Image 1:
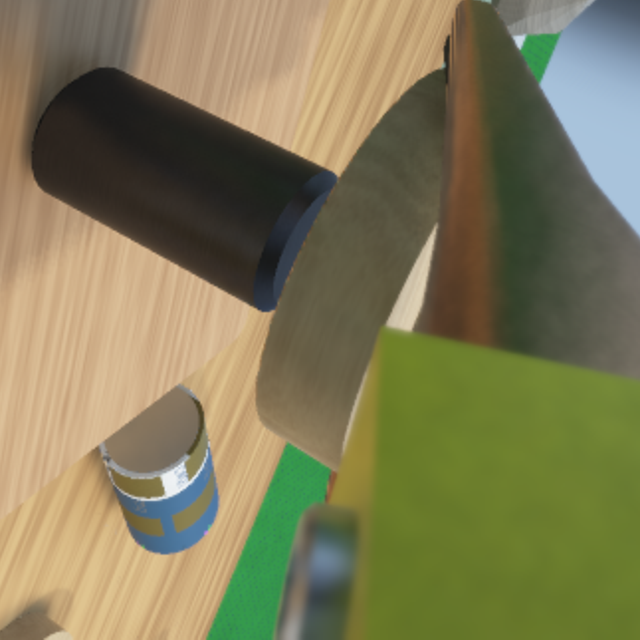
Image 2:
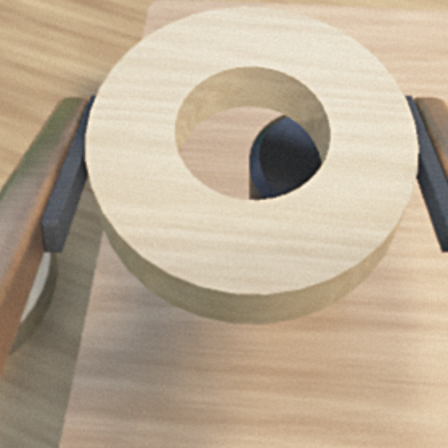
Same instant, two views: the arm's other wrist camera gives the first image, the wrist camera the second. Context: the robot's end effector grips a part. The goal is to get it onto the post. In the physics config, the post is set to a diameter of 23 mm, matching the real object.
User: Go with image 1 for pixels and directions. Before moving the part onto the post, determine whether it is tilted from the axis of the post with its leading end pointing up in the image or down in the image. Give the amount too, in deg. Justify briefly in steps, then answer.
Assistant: Leading end at (371, 245)
10 mm back along its center line: (437, 280)
If it were straight, that would be at (437, 278)
The difference has a component of 2.0 px down in the image
At about 7.93 px/mm, that's 2.0 / 7.93 = 0.3 mm
Its rear end leans asin(0.3 / 10) = 2° that way, so its leading end points up in the image
Final answer: up, 2 deg
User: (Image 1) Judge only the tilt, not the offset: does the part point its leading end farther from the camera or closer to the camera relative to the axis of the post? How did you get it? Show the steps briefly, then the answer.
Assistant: If it were straight, the part would be seen about 73° from end-on
It's seen about 75° from end-on
Its rear end leans 75 - 73 = 2° farther from the camera, so its leading end points closer to the camera
Final answer: closer
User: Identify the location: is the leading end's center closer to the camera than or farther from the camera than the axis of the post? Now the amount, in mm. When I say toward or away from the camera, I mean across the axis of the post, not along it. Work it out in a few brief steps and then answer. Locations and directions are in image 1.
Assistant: Image 1: leading end at (371, 245), post at (310, 247)
Image 2: leading end at (250, 167), post at (309, 156)
Let g be the gap along the axis, d the offset away from image 1's camera, and s the offset downward in image 1
s ≈ -4.0 mm
In image 1 it looks 7.0 mm out along the axis: 0.94 g + 0.34 d + 0.01 s = 7.0
In image 2 it looks -3.0 mm out along the axis: 0.5 g + 0.78 d - 0.38 s = -3.0
Solving: g = 12.5 mm, d = -13.8 mm
Final answer: closer, 13.8 mm
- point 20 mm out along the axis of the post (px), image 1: (427, 307)
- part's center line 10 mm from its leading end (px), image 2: (252, 134)
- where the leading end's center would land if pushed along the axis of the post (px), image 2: (250, 201)
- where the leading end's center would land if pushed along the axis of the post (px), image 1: (292, 205)
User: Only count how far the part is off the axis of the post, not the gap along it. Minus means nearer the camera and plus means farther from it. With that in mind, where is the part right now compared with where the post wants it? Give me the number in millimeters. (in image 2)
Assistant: -10.0 mm
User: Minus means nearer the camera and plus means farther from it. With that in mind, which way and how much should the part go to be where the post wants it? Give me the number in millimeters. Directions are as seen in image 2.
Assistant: +10.0 mm
